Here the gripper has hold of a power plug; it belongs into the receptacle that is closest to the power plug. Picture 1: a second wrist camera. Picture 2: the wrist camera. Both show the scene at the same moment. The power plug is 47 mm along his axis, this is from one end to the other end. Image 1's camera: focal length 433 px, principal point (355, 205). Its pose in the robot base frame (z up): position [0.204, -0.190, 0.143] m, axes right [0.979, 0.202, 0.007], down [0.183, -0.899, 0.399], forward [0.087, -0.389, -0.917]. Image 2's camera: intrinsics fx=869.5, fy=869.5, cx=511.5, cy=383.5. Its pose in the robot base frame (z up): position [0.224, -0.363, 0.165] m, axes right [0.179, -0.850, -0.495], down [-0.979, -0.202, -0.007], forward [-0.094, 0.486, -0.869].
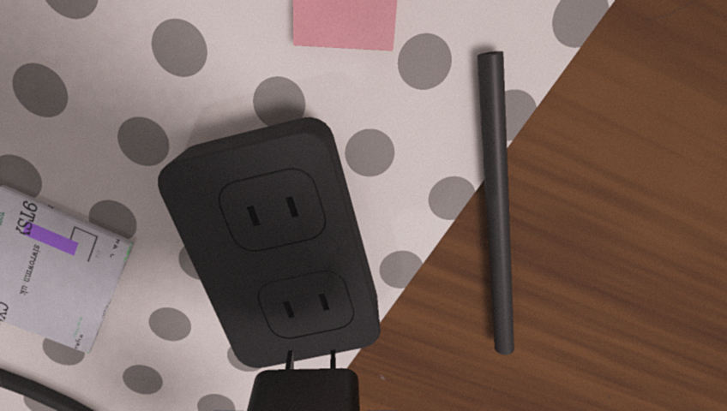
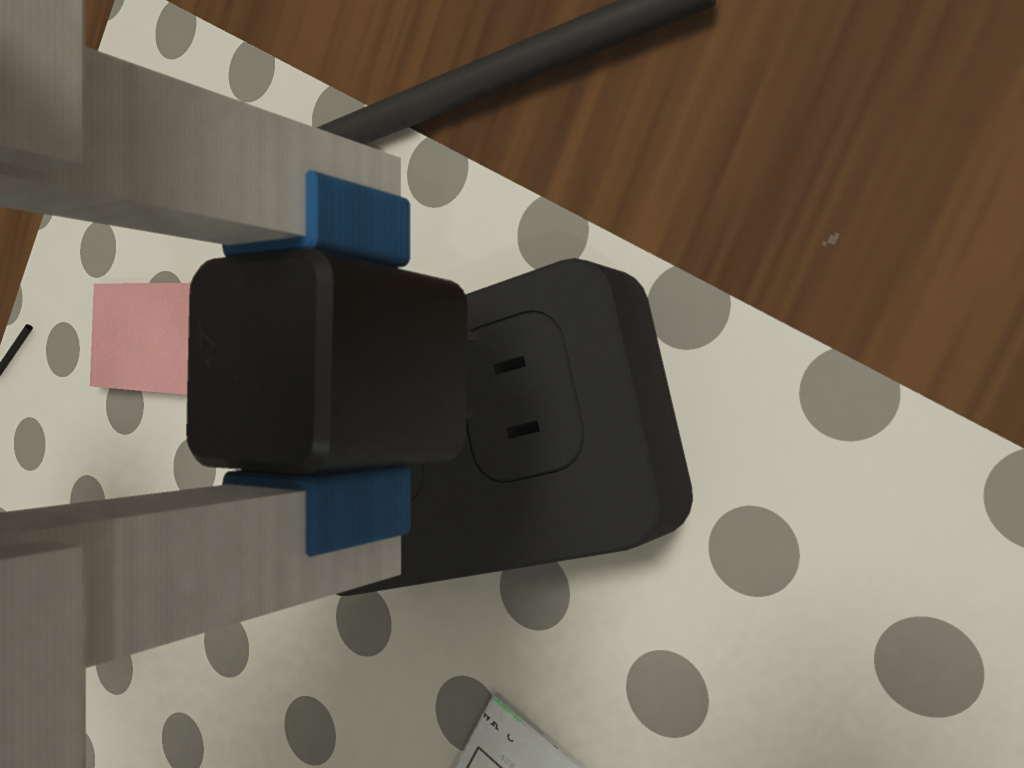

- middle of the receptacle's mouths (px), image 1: (306, 305)
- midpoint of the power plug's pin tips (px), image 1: (312, 357)
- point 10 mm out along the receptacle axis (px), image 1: (303, 324)
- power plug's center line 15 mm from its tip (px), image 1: (308, 396)
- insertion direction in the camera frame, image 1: [-0.01, -0.40, 0.92]
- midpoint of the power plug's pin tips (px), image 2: (463, 375)
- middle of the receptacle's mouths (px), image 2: (516, 397)
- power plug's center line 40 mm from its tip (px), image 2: (291, 363)
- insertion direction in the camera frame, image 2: [0.50, 0.01, 0.87]
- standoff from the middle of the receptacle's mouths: 22.3 mm
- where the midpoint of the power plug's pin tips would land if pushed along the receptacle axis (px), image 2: (527, 377)
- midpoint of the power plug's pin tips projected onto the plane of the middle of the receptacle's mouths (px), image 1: (317, 311)
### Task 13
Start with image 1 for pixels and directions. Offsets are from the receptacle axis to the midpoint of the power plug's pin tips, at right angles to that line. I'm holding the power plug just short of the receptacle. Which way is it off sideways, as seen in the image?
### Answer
Right.
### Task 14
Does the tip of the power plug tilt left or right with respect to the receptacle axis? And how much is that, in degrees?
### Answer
left, 1.1°
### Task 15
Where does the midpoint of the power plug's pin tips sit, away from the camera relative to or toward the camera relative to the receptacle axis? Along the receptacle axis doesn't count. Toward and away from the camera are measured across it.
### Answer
away
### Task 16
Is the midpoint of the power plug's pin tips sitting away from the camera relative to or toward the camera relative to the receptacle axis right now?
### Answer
away
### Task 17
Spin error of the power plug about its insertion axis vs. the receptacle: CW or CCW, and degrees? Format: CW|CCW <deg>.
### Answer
CW 13.9
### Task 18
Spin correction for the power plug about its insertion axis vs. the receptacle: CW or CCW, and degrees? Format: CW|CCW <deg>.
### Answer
CCW 13.9
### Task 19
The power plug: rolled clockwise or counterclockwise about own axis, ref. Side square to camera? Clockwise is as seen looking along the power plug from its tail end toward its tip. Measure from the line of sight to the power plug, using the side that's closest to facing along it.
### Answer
counterclockwise
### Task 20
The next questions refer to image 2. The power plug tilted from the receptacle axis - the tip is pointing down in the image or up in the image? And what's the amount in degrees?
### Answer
down, 1.2°
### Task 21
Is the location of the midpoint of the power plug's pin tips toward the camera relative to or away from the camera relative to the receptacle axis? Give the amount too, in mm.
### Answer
toward, 2.4 mm
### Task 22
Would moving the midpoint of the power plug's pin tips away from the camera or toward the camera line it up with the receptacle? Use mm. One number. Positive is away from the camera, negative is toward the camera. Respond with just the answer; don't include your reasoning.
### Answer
+2.4
